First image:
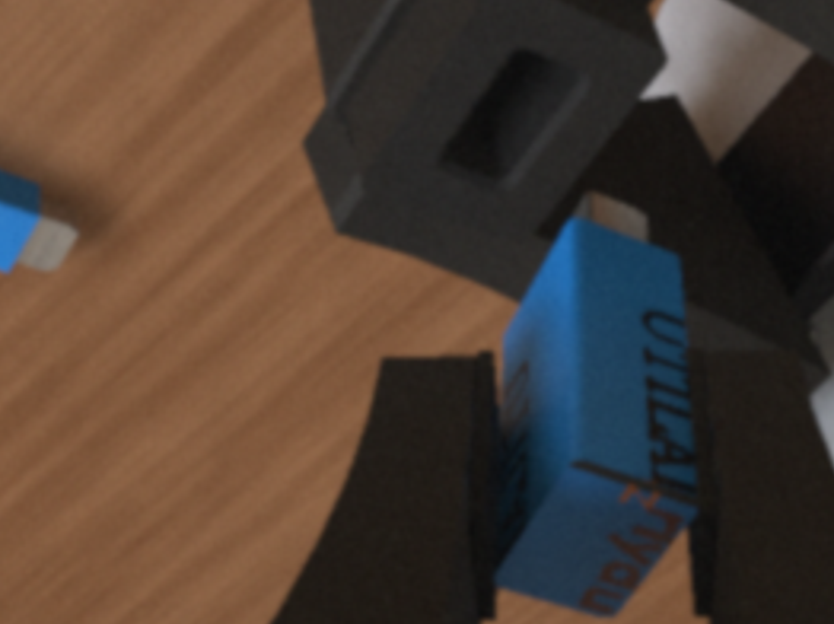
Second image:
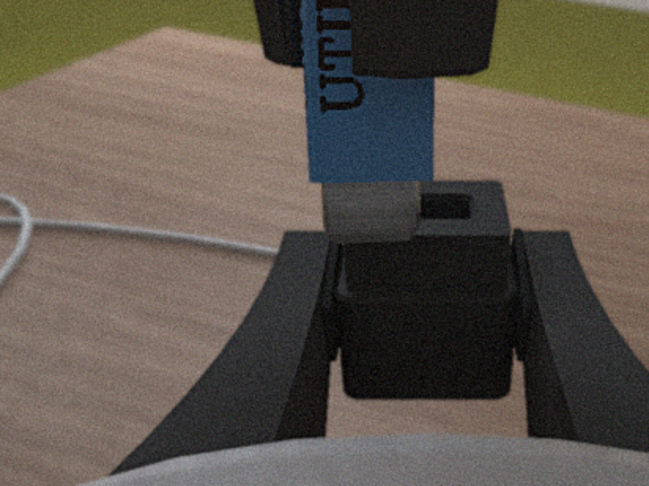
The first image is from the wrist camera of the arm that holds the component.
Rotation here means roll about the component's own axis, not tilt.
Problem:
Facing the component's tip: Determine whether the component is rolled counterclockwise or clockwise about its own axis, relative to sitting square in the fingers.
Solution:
counterclockwise
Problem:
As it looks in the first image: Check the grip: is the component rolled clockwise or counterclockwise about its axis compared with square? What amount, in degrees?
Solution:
26° clockwise
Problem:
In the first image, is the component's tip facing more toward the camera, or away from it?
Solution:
away
